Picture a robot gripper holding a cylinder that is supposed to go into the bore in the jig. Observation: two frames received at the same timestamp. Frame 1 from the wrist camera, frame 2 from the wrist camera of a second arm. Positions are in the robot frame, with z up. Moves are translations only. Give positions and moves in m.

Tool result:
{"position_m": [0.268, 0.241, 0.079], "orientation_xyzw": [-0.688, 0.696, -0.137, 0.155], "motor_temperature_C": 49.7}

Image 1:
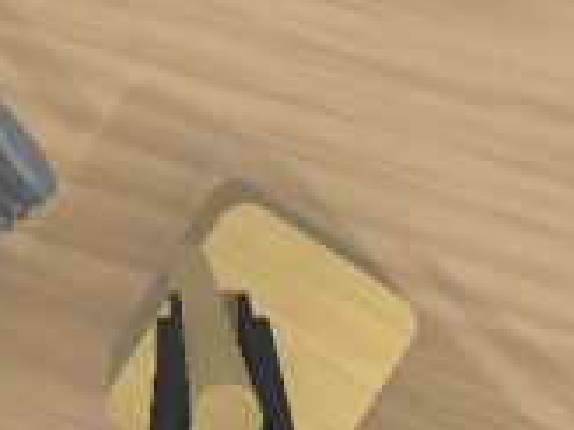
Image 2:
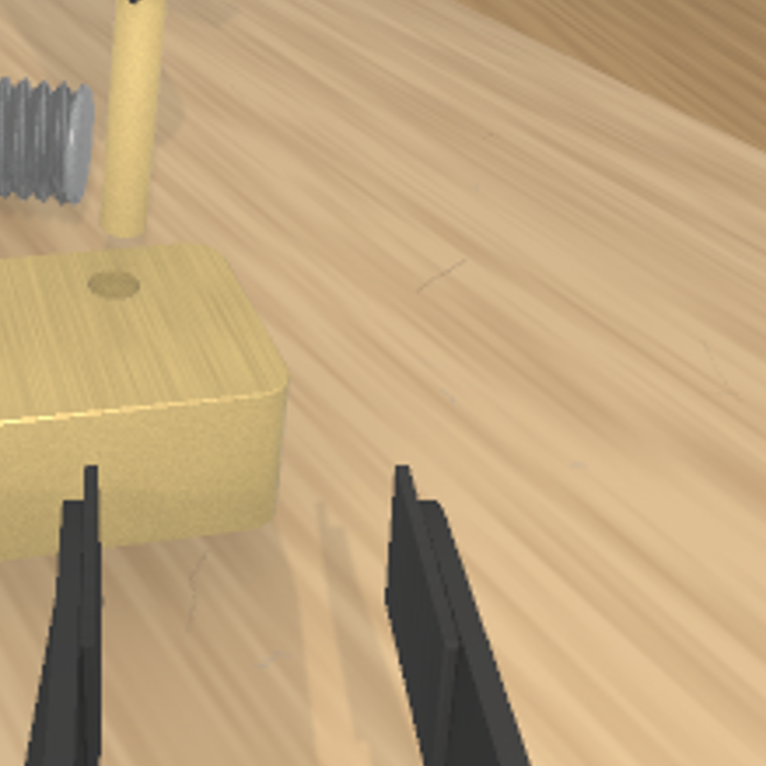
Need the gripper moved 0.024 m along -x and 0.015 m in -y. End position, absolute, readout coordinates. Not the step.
[0.244, 0.226, 0.079]
